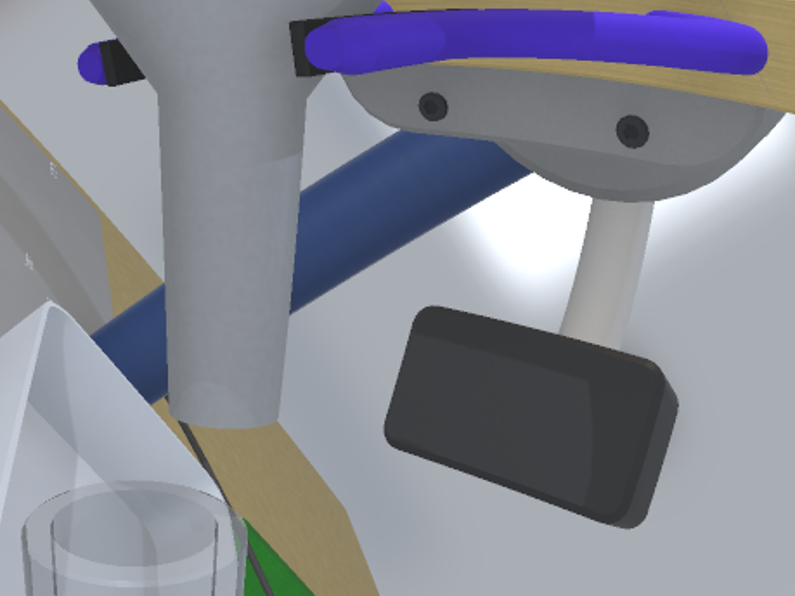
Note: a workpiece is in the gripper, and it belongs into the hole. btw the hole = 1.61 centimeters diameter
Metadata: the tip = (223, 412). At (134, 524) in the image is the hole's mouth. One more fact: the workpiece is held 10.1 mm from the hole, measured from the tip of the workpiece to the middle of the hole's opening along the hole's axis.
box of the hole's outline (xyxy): [50, 490, 218, 566]
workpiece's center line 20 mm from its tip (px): (230, 200)
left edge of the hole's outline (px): (51, 522)
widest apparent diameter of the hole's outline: 168 px
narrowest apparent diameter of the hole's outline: 77 px
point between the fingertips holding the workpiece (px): (190, 55)
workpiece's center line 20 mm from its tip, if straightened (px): (231, 200)
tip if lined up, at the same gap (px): (134, 425)
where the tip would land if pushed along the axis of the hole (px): (219, 508)

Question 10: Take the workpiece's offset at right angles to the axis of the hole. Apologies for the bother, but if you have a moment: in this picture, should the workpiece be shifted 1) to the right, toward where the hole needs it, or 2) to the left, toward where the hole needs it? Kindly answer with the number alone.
2

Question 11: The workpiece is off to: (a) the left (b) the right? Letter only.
b

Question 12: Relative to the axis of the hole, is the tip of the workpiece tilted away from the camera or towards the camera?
towards

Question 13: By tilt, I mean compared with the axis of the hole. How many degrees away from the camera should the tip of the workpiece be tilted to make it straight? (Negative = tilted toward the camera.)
3°

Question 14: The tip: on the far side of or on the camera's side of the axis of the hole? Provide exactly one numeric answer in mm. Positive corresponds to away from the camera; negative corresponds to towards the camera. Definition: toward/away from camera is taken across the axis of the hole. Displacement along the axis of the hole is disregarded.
4

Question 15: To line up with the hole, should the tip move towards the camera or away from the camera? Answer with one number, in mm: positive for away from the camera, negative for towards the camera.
-4
